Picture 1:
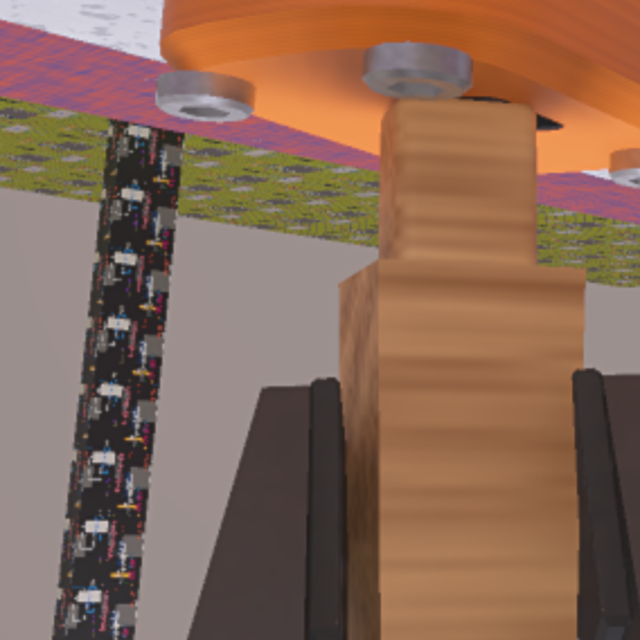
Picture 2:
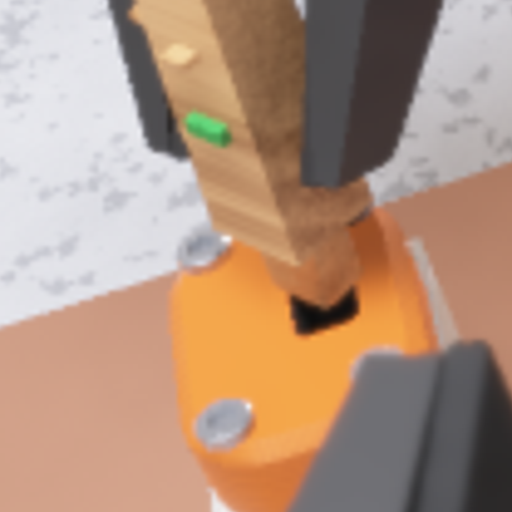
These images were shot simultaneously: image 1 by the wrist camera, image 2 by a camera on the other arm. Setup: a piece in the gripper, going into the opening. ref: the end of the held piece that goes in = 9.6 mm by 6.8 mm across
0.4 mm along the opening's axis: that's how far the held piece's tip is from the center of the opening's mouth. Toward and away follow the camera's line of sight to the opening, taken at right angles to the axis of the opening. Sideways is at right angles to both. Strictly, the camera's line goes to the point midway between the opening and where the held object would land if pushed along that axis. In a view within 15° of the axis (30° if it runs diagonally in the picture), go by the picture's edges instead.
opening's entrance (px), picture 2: (323, 299)
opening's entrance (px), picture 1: (486, 116)
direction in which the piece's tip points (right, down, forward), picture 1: [0.01, -0.98, 0.21]
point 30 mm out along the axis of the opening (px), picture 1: (459, 568)
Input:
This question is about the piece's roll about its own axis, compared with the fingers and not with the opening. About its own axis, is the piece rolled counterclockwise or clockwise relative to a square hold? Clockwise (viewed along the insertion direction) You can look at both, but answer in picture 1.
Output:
clockwise
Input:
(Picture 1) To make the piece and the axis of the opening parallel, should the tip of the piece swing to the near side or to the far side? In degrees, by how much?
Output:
near side, 1°
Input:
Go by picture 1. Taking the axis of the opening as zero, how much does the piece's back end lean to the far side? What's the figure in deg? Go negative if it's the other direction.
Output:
-1
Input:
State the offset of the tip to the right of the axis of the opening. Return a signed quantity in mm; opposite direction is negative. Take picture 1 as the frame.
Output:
-2
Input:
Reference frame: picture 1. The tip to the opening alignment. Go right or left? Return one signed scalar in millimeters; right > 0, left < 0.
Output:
+2
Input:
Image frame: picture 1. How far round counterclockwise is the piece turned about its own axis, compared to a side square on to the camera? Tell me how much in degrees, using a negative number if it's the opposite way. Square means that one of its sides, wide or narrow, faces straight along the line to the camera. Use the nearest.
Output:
-16
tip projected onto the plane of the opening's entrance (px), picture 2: (319, 281)
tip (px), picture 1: (457, 111)
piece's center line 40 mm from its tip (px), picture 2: (225, 25)
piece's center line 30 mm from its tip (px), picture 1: (454, 577)
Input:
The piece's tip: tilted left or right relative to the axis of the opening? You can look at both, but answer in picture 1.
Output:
left
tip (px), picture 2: (318, 279)
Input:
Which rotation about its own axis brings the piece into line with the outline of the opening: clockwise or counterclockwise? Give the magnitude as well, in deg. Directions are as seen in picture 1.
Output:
clockwise, 40°
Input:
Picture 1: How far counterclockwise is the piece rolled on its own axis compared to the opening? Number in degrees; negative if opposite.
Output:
+40
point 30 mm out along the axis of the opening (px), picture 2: (238, 116)
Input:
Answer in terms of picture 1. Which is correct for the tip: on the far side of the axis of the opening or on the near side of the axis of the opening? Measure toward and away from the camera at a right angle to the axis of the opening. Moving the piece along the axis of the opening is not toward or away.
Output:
near side
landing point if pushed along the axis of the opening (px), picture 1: (458, 106)
